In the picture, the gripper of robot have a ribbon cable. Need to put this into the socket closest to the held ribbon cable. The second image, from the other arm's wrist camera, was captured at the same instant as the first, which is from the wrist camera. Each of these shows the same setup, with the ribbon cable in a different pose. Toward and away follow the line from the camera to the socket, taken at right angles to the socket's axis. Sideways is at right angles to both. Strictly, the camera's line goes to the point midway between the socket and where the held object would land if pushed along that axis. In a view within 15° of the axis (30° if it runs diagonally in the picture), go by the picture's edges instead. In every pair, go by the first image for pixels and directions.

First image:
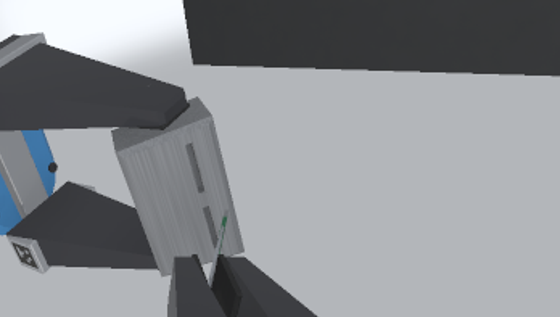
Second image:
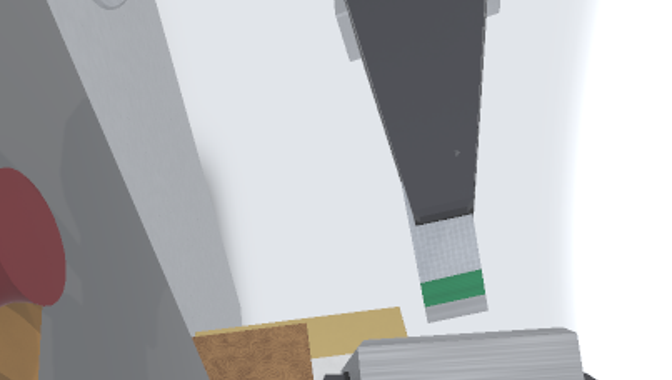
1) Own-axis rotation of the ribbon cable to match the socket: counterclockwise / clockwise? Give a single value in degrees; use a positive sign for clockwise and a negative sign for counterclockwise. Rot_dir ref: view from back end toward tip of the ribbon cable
-22
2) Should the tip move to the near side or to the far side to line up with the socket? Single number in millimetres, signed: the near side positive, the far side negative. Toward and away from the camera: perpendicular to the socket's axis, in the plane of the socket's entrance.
-2.9
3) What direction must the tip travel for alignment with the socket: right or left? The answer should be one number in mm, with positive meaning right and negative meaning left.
-1.8
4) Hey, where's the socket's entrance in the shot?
[212, 228]

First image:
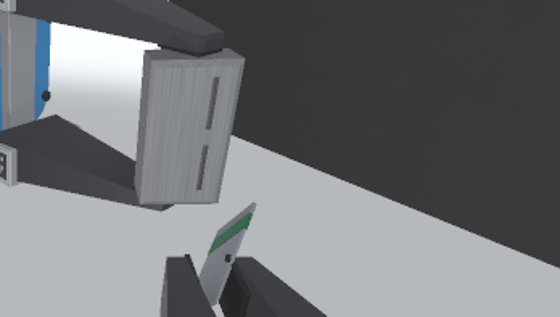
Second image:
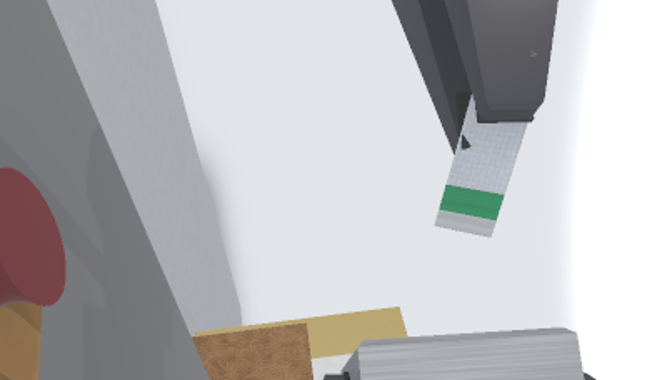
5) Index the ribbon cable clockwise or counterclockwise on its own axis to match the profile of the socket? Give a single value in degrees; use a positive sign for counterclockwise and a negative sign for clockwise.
28
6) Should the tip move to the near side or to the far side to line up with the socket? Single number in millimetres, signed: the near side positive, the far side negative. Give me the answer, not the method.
2.0
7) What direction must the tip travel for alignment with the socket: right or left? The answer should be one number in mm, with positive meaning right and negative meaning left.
-1.0
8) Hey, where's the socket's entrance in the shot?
[202, 168]

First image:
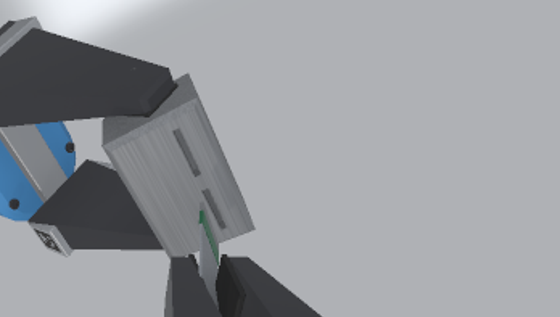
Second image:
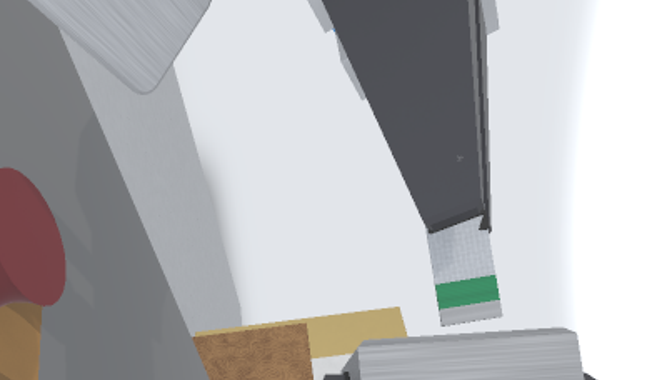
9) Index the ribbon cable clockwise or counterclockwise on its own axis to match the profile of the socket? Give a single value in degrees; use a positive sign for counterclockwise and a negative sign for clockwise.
5
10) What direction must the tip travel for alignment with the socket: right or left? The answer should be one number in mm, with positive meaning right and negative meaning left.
2.4
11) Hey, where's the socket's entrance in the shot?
[215, 210]
